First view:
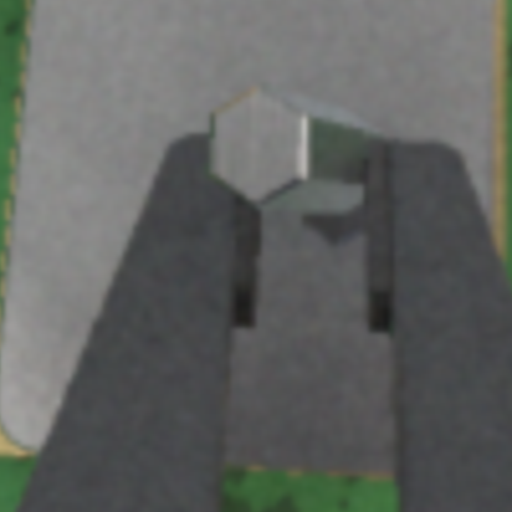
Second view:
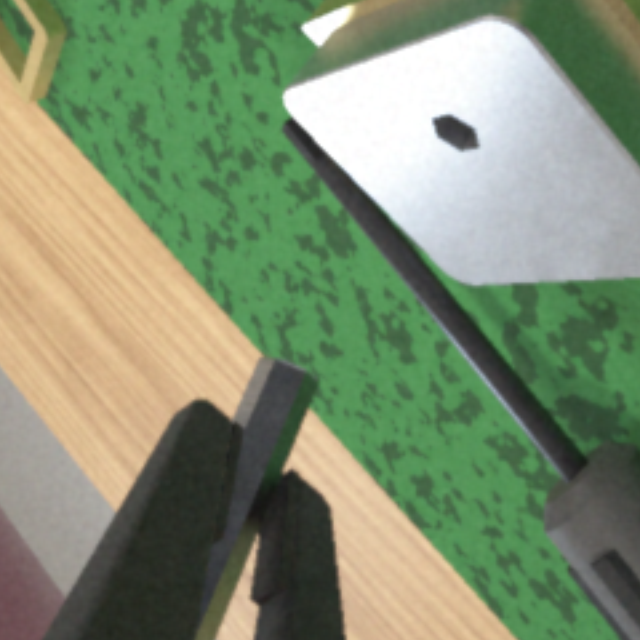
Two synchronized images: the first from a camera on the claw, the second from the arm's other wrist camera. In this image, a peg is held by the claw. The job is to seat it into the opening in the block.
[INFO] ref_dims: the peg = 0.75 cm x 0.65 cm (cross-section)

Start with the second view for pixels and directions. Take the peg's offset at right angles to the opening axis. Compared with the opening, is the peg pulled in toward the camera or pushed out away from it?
Pushed out

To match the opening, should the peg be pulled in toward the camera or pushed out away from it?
Pulled in

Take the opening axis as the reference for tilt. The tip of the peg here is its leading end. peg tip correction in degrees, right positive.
10

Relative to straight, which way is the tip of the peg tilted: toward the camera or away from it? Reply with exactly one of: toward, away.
toward

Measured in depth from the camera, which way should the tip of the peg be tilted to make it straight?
Away from the camera

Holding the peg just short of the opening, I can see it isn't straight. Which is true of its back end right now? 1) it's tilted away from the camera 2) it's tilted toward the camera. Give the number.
1

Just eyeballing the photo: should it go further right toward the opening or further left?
It should go further right.

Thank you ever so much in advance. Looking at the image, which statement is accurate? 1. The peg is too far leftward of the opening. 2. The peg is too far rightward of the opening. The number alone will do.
1

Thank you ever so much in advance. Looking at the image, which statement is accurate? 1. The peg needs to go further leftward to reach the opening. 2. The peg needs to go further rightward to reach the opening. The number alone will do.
2
